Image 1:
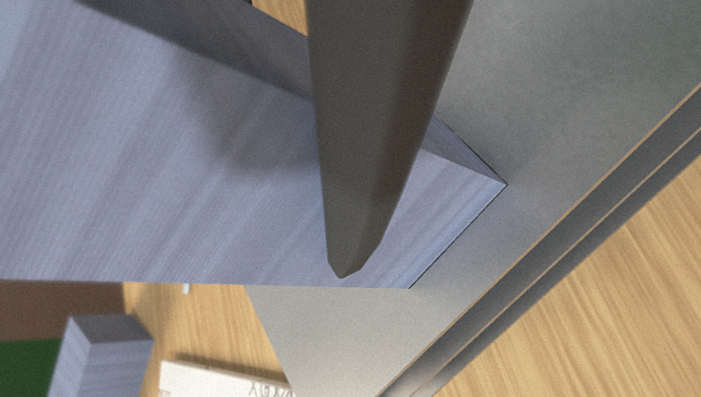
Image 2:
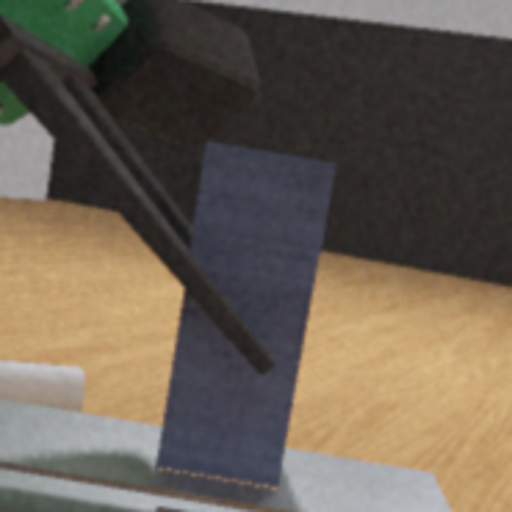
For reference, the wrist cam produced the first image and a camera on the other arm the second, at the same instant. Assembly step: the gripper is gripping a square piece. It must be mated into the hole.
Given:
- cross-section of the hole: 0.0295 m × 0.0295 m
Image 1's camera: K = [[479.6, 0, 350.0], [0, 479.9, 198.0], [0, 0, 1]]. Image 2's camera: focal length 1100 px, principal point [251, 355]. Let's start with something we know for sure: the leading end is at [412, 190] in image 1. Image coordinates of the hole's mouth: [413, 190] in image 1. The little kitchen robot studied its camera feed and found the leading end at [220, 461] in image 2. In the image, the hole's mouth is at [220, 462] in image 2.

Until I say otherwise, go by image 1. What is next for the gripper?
It's lined up and straight, so guide it straight in.

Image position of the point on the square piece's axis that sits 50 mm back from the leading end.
[209, 130]

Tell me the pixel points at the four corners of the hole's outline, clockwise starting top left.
[418, 96], [508, 184], [409, 289], [341, 194]

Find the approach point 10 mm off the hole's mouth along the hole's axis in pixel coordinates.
[386, 182]

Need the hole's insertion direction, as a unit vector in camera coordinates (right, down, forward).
[0.65, 0.15, 0.75]

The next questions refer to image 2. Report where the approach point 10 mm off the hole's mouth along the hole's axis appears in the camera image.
[226, 423]

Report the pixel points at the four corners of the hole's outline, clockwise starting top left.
[167, 437], [279, 457], [278, 489], [154, 467]

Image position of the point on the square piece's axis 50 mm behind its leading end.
[254, 263]

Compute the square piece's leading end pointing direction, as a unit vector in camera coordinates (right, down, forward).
[-0.17, 0.97, 0.17]

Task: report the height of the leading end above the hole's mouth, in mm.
0.2 mm

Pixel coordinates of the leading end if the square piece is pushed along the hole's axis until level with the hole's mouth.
[220, 462]

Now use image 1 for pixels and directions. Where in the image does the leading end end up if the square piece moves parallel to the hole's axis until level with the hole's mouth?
[413, 190]
